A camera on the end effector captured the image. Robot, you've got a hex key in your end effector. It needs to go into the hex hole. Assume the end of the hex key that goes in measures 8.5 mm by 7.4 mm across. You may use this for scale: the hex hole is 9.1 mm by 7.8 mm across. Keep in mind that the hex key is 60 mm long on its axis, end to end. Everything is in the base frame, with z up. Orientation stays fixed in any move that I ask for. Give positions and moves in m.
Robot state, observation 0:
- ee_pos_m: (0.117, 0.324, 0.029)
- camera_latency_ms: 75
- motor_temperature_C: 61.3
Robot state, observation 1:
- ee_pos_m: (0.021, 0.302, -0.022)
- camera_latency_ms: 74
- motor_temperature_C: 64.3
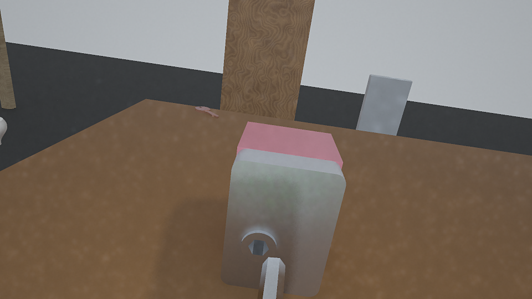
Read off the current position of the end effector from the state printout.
(0.021, 0.302, -0.022)
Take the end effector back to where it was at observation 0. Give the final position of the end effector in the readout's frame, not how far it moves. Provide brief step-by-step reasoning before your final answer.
Now at (0.021, 0.302, -0.022)
Move by (0.096, 0.022, 0.051)
x: 0.021 + 0.096 = 0.117
y: 0.302 + 0.022 = 0.324
z: -0.022 + 0.051 = 0.029
Answer: (0.117, 0.324, 0.029)
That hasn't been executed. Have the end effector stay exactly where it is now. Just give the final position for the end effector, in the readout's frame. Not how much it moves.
(0.021, 0.302, -0.022)
